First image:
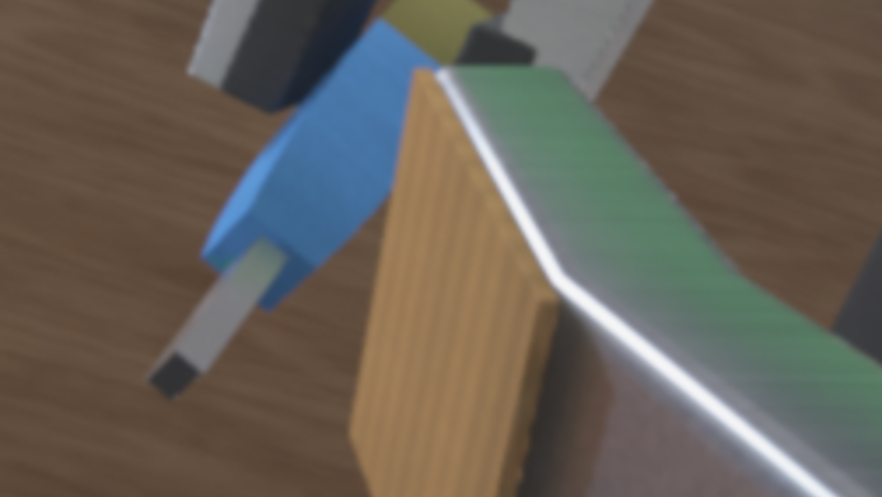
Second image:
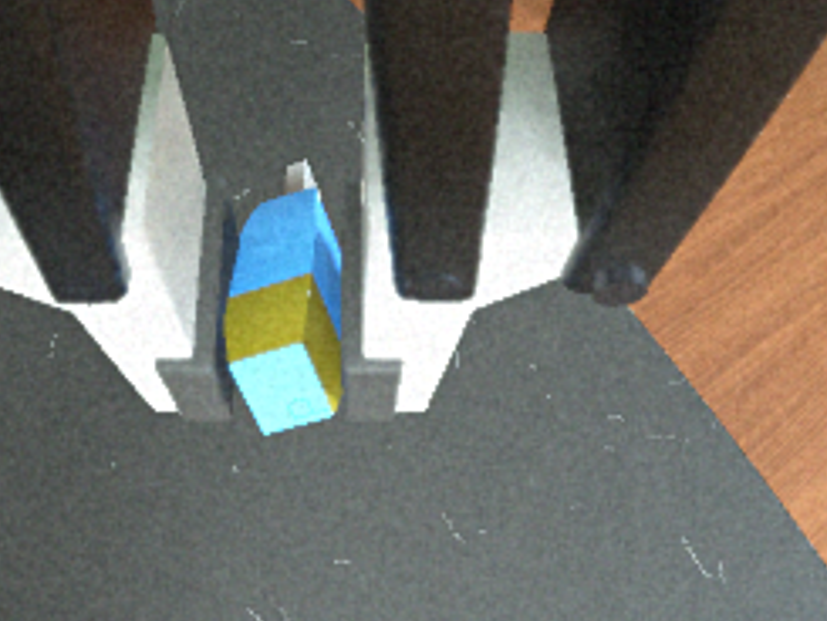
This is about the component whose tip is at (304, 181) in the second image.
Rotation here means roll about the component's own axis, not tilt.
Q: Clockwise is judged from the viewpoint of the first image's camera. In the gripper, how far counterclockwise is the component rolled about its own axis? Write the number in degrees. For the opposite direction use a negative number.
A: -19

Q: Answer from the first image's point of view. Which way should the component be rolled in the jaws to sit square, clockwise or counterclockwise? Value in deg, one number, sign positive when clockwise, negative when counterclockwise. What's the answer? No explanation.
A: -19

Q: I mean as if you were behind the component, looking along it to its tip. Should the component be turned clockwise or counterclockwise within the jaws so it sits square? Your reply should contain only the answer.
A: Clockwise
